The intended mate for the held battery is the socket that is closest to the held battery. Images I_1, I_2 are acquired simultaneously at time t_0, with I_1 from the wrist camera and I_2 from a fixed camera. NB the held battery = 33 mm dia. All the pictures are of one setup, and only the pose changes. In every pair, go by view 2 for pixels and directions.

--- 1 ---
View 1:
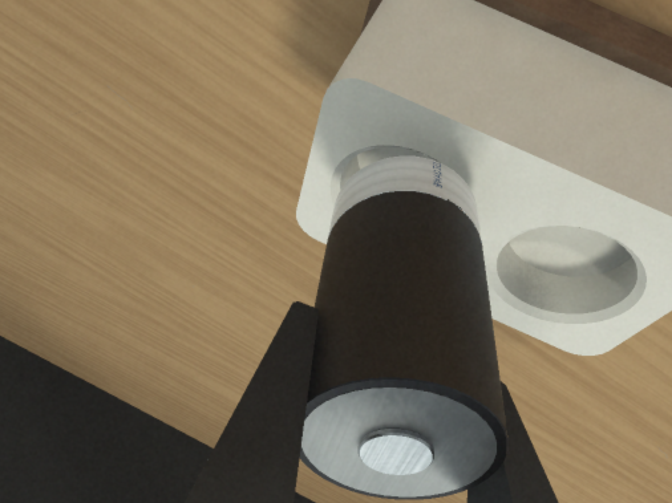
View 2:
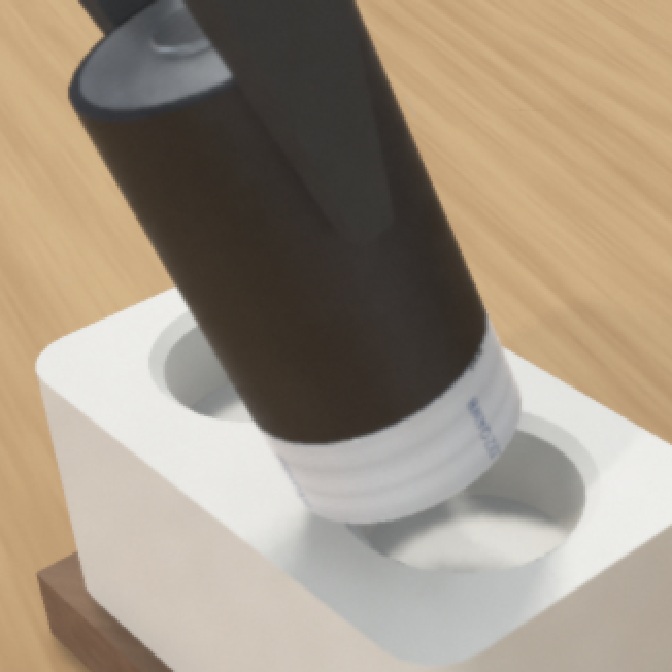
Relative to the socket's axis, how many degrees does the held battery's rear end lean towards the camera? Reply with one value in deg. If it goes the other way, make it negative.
2.0

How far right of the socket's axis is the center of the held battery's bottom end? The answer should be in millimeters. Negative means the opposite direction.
-8

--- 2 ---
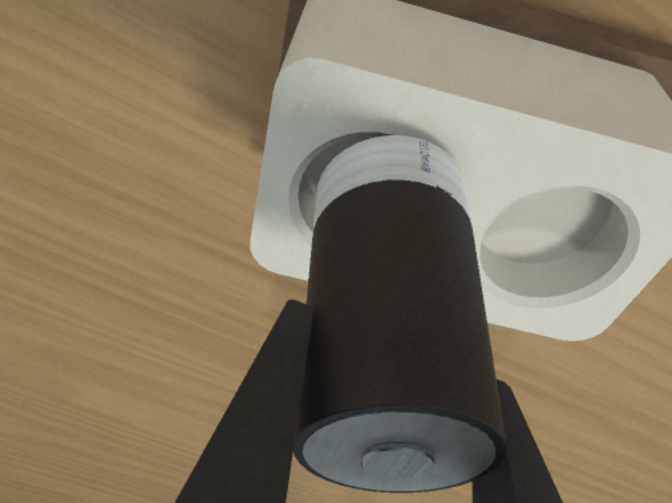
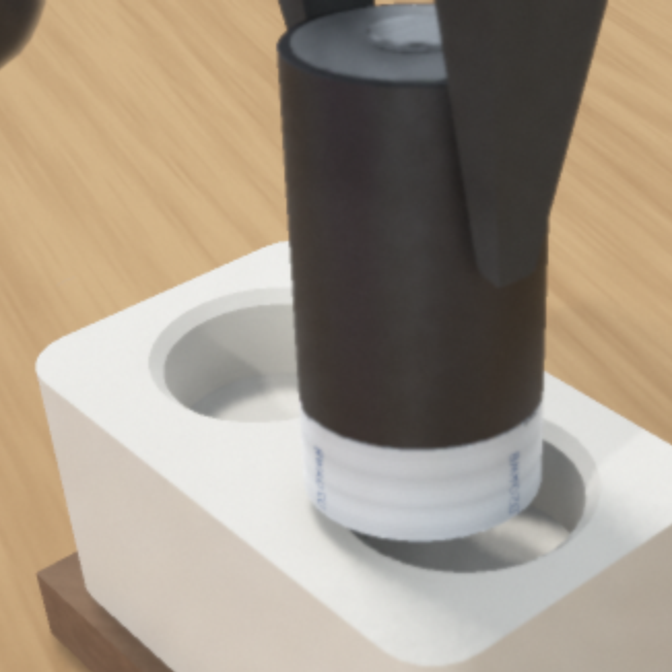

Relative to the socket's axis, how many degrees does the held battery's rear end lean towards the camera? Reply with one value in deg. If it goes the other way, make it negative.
-6.6

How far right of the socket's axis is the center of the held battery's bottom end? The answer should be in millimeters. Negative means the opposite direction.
-6

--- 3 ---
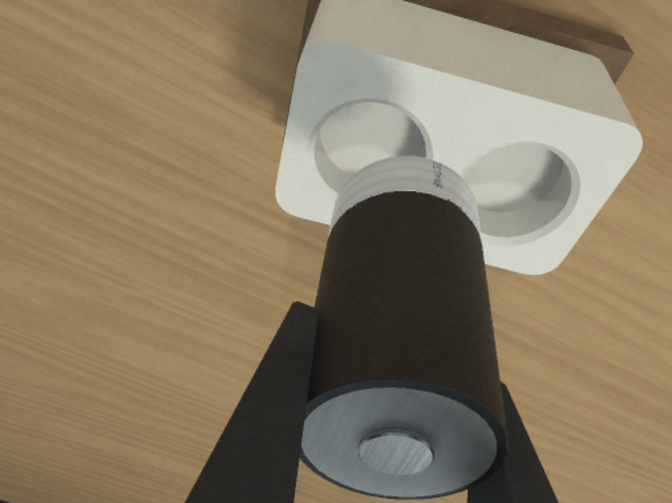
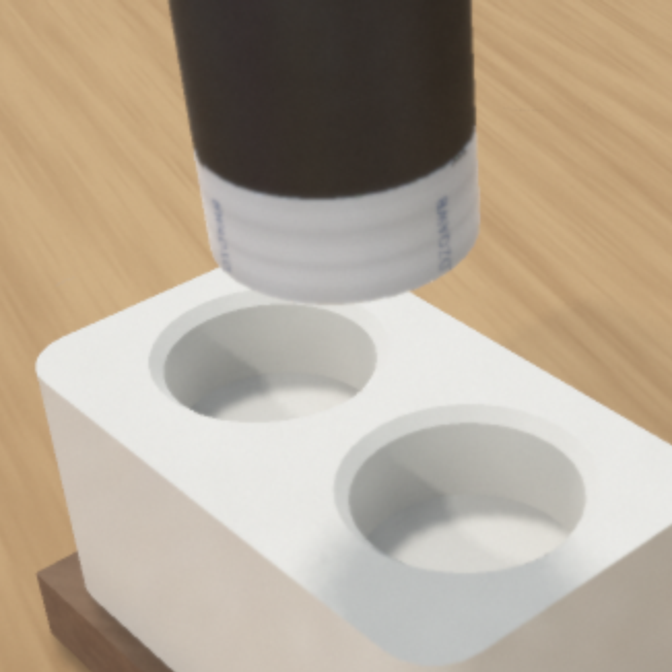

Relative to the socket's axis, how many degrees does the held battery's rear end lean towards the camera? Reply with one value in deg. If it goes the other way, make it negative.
2.1

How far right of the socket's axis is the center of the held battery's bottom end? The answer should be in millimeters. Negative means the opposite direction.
-14

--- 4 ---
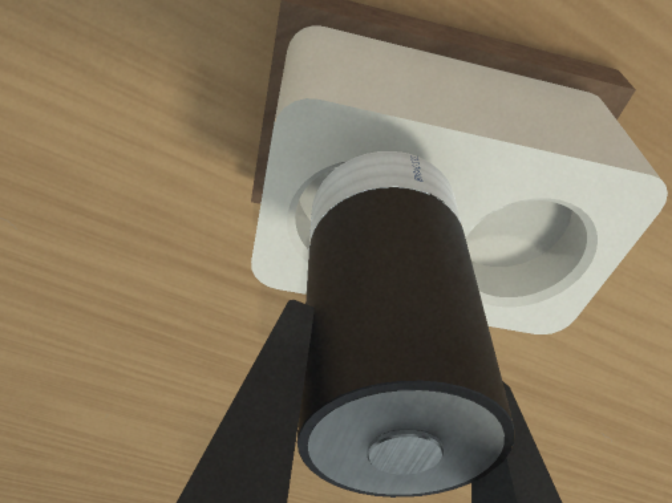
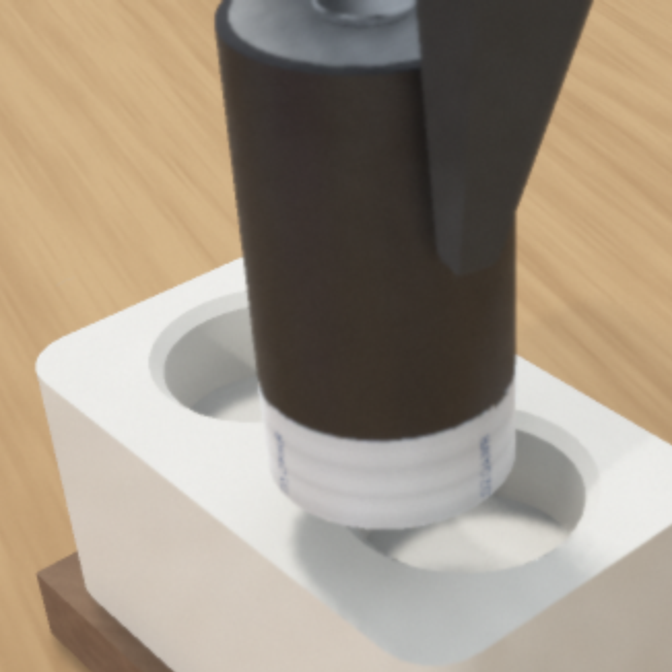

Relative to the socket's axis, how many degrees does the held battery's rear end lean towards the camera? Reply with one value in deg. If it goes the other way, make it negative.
0.0

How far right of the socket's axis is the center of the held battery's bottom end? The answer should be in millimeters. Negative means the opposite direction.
-10
